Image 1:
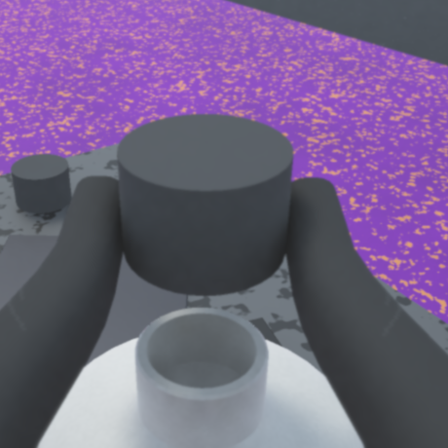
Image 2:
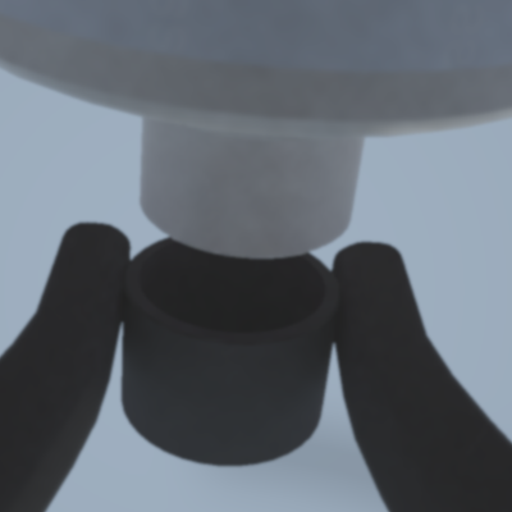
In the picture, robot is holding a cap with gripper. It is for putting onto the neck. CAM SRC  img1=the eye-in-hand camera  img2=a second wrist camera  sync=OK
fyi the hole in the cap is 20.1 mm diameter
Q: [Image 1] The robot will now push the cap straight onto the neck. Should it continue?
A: No. Move the cap 8 mm to the near side. Then push it straight on.
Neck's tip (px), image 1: (201, 348)
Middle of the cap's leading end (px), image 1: (204, 247)
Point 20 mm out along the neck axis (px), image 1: (202, 232)
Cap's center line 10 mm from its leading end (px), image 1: (204, 187)
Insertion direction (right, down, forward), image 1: [0.00, 0.85, 0.52]
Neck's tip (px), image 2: (245, 207)
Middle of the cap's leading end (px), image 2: (232, 279)
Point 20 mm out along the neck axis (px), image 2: (227, 378)
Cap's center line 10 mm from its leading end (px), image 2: (225, 355)
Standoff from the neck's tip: 13 mm
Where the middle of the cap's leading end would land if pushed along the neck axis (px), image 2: (242, 173)
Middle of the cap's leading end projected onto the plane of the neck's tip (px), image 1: (203, 314)
